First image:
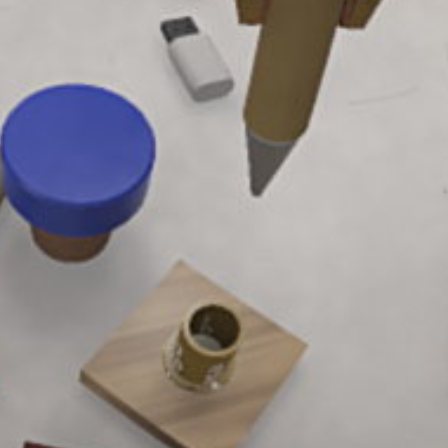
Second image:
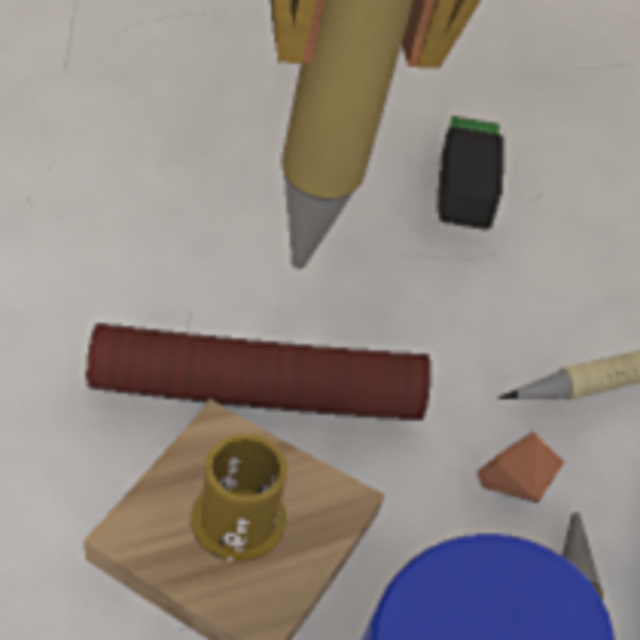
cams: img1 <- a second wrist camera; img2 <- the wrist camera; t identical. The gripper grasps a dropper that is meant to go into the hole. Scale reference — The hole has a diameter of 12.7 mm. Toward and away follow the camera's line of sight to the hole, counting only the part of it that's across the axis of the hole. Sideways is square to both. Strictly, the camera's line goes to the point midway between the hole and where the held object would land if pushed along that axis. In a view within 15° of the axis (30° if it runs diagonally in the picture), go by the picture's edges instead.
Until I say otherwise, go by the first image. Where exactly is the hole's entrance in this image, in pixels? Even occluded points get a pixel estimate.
(214, 327)
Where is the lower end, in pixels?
(256, 192)
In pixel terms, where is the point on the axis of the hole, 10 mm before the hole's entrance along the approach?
(222, 310)
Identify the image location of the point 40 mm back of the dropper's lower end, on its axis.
(299, 24)
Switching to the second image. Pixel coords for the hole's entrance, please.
(246, 467)
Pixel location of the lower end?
(298, 263)
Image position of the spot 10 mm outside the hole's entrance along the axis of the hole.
(250, 438)
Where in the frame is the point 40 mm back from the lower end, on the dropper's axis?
(352, 45)
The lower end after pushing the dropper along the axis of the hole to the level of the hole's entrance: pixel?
(264, 472)
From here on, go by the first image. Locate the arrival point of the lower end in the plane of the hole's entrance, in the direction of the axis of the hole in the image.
(200, 322)
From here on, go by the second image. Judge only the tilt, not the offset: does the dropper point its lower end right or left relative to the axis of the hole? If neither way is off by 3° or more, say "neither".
Left
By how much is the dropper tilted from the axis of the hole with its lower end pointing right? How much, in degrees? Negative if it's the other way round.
-4
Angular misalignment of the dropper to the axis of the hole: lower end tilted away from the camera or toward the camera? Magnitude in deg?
Away, 3°
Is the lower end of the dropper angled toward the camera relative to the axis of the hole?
No
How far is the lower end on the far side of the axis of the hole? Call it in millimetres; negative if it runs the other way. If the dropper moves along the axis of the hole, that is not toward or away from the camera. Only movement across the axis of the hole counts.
-0.5
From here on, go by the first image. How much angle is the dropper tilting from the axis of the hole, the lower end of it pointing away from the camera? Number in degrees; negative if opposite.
-2
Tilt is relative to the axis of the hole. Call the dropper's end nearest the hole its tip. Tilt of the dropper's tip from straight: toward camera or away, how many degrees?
Toward, 2°
